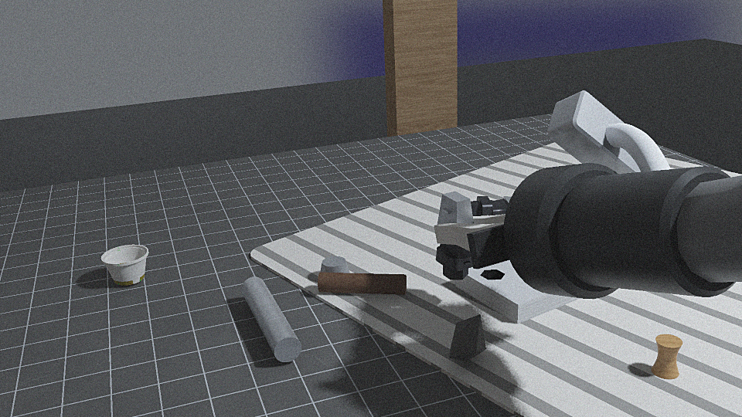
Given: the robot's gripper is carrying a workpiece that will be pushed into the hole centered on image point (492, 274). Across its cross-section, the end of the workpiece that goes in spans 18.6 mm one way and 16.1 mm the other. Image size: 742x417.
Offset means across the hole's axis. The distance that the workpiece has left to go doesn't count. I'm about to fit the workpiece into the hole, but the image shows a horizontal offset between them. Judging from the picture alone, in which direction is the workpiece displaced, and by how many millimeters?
Left, 27 mm.
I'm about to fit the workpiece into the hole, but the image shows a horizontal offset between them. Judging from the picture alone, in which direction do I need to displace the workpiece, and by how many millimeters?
Right, 27 mm.
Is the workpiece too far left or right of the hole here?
left
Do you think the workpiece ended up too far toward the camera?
Yes
